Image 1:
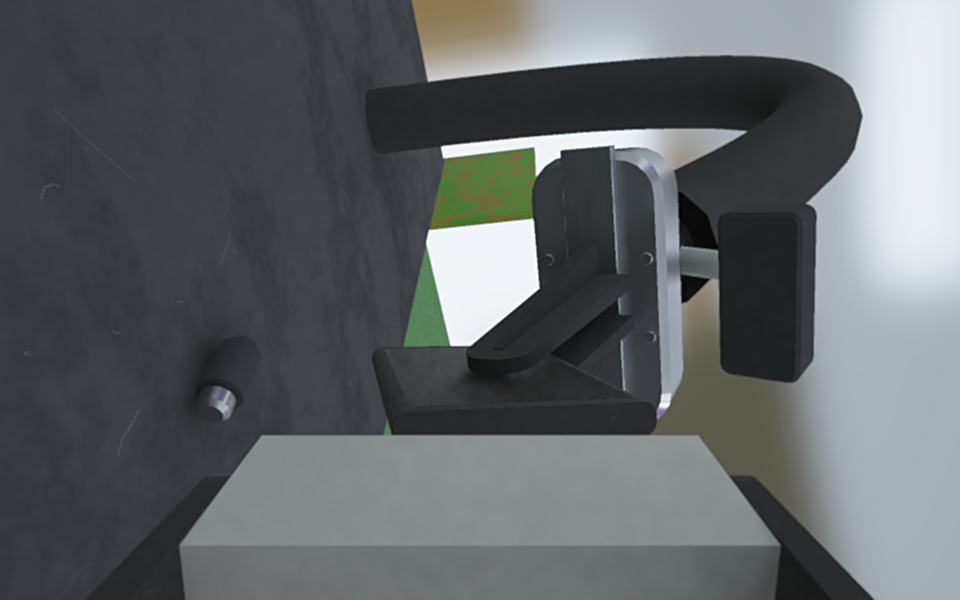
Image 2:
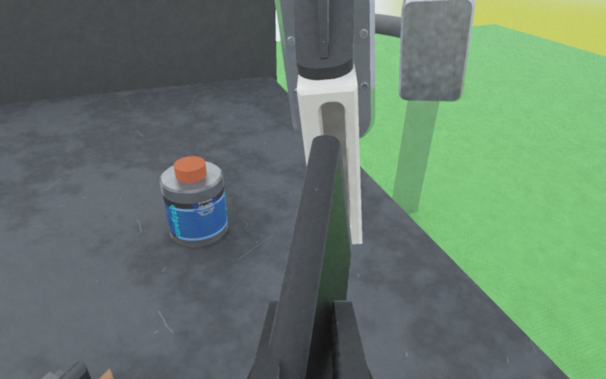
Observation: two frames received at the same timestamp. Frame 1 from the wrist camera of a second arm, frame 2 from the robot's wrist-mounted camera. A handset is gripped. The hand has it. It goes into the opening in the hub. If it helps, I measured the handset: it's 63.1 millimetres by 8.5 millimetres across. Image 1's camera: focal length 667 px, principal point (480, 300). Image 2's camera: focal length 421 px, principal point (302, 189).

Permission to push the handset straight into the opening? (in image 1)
No. Tilt the handset's rear end 12.6° right and 7.6° closer to the camera, pivoting on its leading end. Move the handset 8.6 mm left and 1.6 mm closer to the camera. Then push it straight in.

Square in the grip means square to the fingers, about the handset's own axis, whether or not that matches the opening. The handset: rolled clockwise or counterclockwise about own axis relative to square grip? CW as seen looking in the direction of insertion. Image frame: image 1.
Counterclockwise

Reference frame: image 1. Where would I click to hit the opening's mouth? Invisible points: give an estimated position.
(494, 479)

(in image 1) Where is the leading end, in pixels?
(530, 425)

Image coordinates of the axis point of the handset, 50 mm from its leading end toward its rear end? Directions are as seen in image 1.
(484, 383)

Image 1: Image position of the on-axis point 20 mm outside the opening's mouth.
(492, 434)

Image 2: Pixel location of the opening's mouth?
(336, 174)

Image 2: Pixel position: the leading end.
(335, 201)

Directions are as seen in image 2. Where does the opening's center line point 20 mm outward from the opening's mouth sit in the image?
(337, 206)

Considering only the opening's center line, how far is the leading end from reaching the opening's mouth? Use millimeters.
26.8 mm

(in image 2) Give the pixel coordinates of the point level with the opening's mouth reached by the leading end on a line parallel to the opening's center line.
(333, 156)

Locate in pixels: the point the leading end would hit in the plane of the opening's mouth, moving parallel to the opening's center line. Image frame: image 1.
(540, 482)

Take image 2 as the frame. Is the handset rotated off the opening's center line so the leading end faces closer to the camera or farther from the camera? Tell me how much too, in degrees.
Closer, 12.0°

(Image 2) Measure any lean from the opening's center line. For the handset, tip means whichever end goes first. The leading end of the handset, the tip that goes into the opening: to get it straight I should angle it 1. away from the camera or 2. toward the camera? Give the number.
1

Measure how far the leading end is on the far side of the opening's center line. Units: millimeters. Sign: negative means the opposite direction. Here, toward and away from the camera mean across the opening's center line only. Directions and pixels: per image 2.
-8.8

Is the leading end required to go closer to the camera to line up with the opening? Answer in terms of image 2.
No
